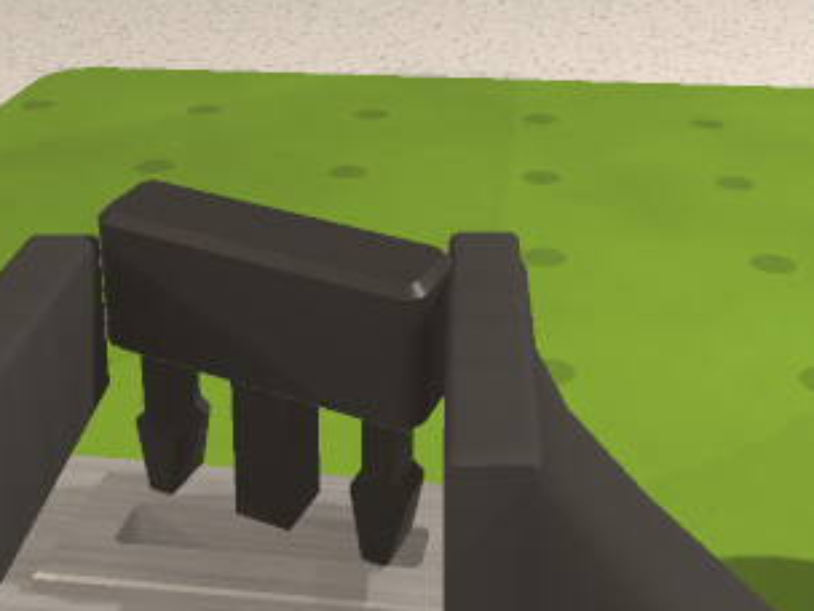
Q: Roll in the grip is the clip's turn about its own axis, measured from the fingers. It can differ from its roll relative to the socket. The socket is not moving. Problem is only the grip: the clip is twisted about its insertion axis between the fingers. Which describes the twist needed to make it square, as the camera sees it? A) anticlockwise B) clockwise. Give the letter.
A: A
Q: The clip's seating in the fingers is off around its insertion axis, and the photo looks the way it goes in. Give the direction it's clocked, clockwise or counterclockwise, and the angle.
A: clockwise, 23°
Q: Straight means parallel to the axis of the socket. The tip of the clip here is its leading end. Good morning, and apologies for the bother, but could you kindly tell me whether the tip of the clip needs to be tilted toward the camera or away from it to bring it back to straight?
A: Toward
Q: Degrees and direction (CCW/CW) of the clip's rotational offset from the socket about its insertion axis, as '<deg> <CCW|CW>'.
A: 15 CW
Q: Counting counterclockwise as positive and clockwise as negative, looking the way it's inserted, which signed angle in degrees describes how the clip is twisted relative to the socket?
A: -15°
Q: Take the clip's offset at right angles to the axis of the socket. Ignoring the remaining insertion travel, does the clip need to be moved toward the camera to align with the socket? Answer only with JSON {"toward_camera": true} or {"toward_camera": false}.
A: {"toward_camera": true}
